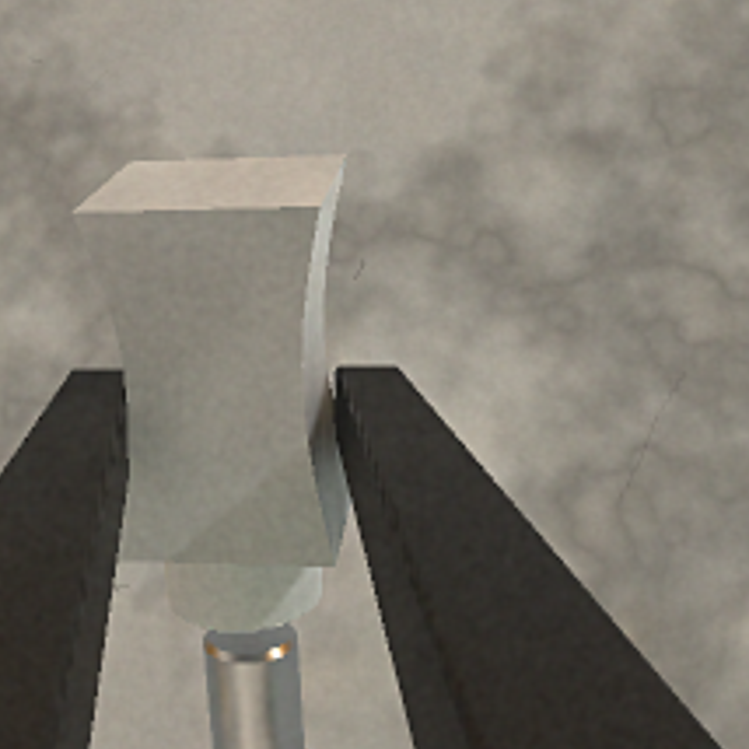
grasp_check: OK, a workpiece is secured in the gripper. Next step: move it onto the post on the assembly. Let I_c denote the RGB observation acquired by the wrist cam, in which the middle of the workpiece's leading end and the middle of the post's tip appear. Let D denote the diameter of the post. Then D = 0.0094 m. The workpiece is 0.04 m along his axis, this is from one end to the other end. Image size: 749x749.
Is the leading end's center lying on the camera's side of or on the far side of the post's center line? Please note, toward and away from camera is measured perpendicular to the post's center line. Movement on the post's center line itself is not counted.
camera's side

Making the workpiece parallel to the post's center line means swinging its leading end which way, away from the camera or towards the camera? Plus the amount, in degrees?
0.0°

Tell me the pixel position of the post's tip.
(249, 633)

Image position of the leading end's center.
(244, 594)

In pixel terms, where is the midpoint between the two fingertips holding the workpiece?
(234, 399)

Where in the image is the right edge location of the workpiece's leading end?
(322, 589)

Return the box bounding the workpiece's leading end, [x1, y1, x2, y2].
[167, 559, 322, 633]

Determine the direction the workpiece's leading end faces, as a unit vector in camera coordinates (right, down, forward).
[0.08, 0.93, 0.37]

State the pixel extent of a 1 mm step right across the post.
10.2

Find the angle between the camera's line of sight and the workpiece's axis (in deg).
61.8

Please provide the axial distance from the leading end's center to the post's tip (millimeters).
5

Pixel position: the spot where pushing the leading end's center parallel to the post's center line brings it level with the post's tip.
(248, 641)

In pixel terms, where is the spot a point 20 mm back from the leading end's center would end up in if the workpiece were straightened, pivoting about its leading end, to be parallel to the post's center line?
(229, 399)

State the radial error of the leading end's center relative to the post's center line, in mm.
2
